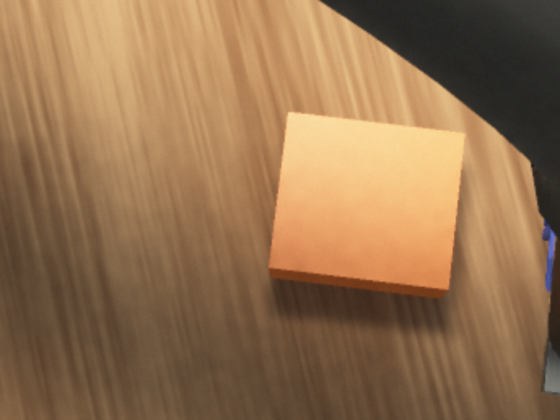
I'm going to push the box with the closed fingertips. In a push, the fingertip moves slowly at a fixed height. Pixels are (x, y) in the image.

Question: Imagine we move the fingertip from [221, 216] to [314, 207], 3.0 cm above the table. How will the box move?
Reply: It slides along with almost no turn.
